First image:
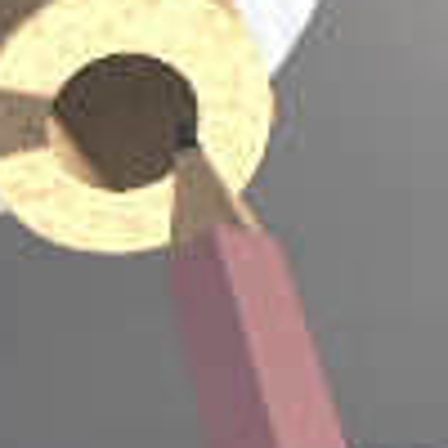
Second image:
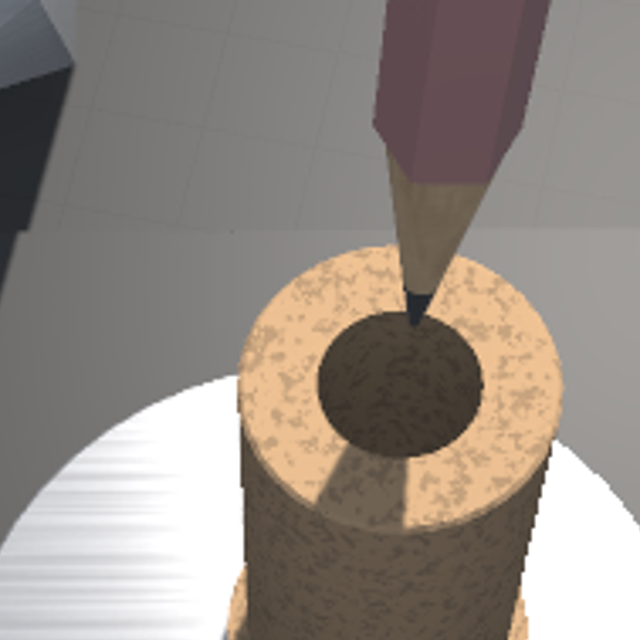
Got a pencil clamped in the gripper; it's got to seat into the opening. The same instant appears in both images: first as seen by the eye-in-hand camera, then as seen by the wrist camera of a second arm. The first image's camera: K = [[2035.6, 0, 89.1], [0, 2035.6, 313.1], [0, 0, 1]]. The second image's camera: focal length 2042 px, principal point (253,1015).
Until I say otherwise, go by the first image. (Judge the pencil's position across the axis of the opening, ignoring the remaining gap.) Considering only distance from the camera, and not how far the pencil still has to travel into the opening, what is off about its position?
It is too far from the camera
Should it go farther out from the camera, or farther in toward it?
Farther in toward the camera, 1.6 mm.
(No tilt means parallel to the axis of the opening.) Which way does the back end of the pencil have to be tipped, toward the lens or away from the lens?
Toward the lens
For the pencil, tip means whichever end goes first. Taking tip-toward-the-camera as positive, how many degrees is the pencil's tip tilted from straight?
2 degrees
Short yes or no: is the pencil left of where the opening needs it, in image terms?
No
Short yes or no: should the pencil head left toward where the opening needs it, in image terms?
Yes
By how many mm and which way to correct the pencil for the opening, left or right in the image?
4.5 mm left
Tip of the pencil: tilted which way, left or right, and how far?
3° to the right
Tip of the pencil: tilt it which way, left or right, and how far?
3° to the left
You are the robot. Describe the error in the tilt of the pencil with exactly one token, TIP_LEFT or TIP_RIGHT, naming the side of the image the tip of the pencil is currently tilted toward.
TIP_RIGHT
